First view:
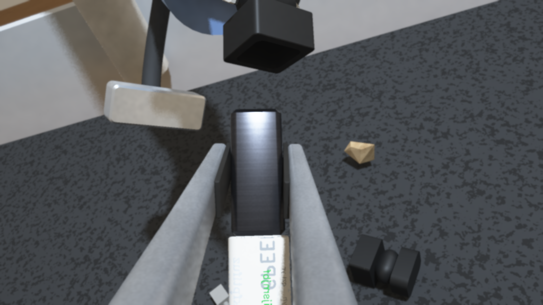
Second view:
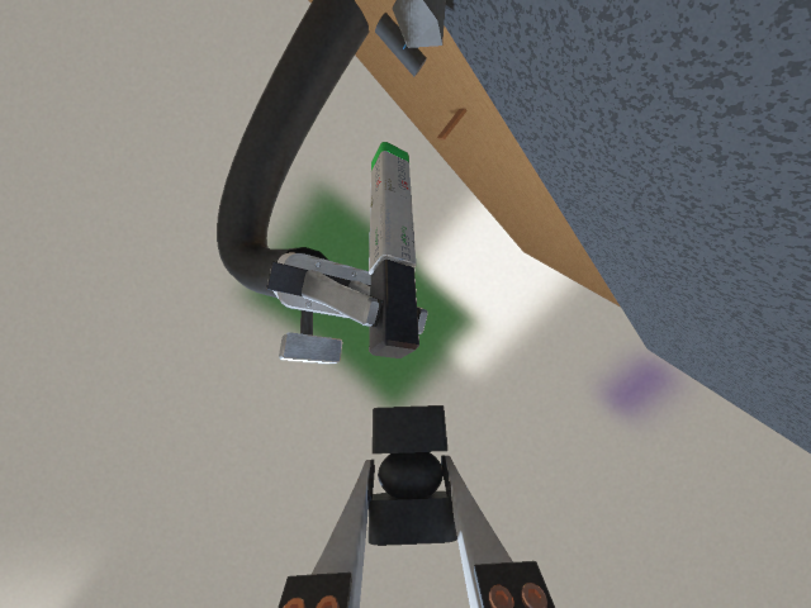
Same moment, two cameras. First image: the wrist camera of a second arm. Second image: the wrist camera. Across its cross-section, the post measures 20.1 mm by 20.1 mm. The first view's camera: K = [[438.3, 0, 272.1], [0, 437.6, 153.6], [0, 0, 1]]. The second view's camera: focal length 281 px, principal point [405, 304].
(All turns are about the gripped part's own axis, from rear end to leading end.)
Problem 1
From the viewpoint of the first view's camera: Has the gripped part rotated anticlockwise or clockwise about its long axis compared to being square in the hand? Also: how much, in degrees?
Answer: 0.0 degrees
